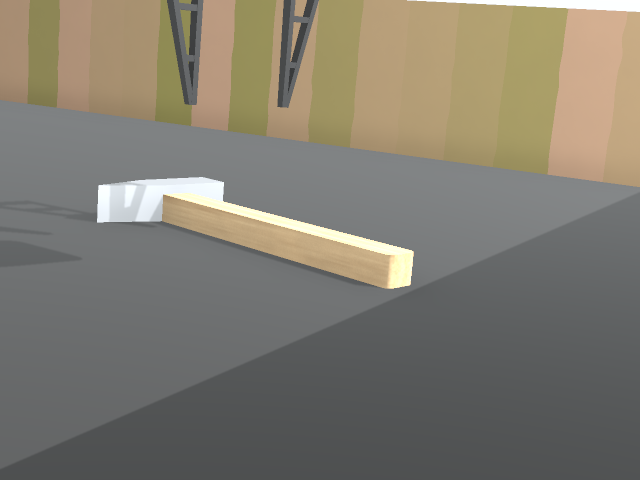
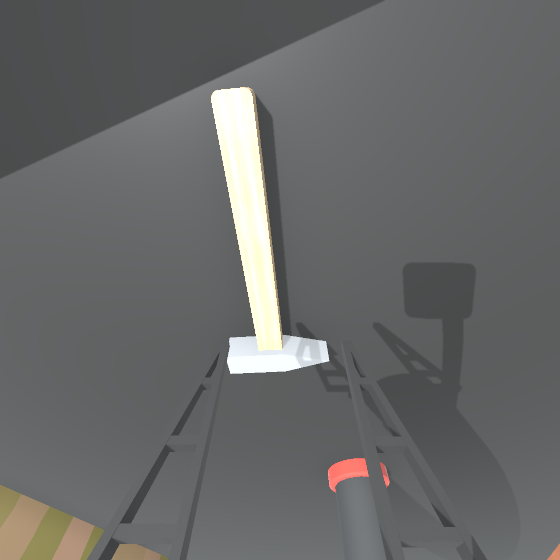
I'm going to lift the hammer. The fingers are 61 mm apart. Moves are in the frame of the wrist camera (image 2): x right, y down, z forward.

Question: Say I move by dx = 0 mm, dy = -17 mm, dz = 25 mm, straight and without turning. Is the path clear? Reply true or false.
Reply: true

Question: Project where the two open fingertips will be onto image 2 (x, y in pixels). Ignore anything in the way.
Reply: [237, 307] and [333, 307]

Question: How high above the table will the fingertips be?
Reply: 52 mm

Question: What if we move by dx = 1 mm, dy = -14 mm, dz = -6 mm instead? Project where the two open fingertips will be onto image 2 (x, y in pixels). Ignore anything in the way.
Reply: [229, 319] and [345, 319]

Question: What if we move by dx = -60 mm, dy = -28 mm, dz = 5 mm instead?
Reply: [123, 291] and [231, 290]
